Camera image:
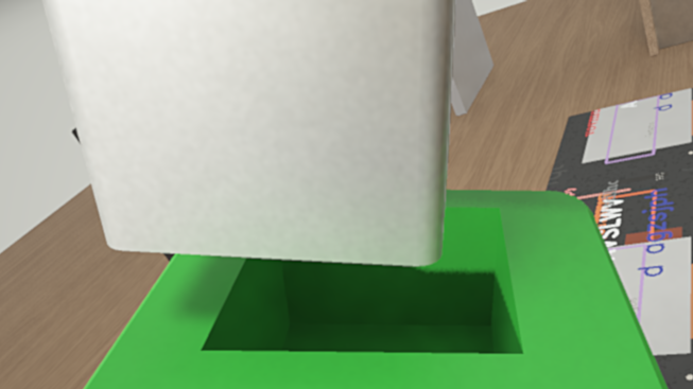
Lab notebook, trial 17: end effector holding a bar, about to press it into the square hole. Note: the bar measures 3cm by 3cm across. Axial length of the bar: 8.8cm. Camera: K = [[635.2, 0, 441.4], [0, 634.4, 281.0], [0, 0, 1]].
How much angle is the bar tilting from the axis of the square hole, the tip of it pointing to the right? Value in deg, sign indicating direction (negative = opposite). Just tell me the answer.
-2
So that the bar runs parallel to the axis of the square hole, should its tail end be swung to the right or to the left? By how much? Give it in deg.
Left, 2°
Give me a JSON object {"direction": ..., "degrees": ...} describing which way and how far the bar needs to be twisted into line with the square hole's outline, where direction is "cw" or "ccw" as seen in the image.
{"direction": "ccw", "degrees": 2}
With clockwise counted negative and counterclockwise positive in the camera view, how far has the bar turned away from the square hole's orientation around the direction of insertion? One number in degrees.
-2°
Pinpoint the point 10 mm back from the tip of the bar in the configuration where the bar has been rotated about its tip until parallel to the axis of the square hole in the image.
(295, 96)
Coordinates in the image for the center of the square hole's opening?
(376, 266)
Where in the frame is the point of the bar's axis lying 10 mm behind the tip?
(298, 95)
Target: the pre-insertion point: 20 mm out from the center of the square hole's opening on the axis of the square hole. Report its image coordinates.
(367, 91)
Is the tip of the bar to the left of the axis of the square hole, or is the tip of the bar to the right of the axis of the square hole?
Left
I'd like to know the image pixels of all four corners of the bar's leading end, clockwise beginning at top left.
(97, 249), (214, 135), (449, 148), (440, 267)
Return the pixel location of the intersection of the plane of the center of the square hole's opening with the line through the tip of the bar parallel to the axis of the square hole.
(314, 262)
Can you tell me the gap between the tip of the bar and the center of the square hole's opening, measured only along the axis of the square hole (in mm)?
9 mm
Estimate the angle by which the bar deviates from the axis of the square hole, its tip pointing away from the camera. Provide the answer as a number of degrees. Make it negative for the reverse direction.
-1
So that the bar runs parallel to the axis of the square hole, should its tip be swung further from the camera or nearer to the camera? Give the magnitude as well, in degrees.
Further, 1°
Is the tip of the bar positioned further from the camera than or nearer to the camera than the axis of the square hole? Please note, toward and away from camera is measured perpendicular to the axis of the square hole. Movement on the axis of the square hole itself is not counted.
Further
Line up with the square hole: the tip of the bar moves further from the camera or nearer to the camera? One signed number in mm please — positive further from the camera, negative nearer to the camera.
-2
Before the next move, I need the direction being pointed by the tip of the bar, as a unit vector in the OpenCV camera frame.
[-0.04, 0.85, 0.53]
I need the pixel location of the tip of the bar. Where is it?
(306, 189)
